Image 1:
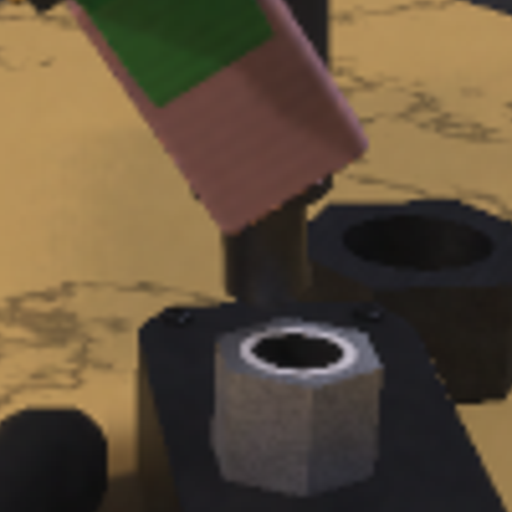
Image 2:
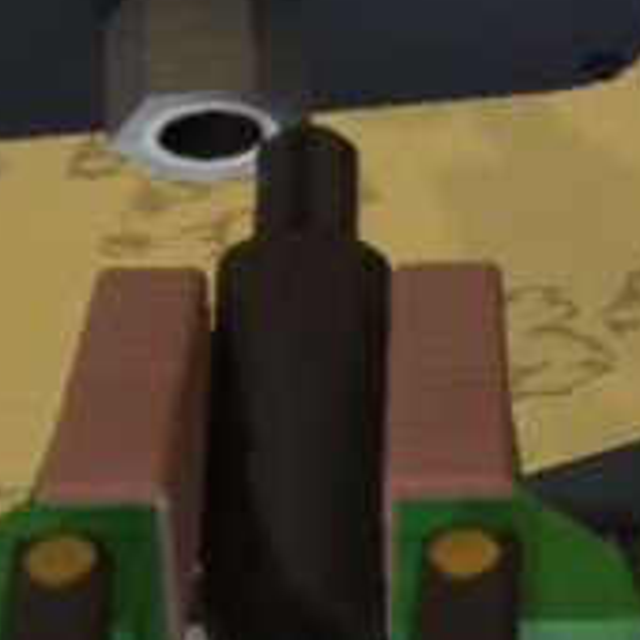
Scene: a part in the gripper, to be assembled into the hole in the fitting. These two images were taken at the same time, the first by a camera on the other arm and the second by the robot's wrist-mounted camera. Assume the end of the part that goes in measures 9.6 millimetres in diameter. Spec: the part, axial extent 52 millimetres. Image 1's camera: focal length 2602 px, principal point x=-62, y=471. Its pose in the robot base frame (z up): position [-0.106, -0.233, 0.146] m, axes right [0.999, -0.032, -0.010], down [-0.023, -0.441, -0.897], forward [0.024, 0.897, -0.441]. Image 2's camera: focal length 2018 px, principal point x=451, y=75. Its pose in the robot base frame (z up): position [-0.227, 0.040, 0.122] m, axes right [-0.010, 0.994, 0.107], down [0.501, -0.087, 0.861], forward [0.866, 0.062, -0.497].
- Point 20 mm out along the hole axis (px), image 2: x=221, y=331
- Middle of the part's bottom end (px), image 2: x=308, y=143
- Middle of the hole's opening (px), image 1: x=298, y=351
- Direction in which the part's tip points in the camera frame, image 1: [0.10, 0.85, 0.52]
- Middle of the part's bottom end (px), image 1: x=266, y=295
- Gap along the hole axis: 3.0 mm
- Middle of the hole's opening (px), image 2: x=210, y=135
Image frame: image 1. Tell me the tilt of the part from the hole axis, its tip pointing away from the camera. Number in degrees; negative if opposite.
+6
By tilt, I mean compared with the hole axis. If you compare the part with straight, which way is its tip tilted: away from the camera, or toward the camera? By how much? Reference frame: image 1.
Away from the camera, 6 degrees
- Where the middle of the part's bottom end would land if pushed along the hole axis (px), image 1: x=265, y=320
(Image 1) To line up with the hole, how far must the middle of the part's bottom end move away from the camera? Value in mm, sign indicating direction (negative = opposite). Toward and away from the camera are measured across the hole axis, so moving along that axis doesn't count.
-8.6
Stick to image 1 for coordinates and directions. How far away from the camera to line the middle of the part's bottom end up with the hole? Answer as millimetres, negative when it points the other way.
-8.6
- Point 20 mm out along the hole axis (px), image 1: x=307, y=180
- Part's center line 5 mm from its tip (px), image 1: x=265, y=256
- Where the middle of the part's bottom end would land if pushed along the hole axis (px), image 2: x=306, y=115
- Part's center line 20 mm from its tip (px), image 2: x=302, y=334
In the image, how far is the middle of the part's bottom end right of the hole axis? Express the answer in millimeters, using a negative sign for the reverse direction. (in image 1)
-3.8
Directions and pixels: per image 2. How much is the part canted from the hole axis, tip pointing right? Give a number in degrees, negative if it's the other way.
+5
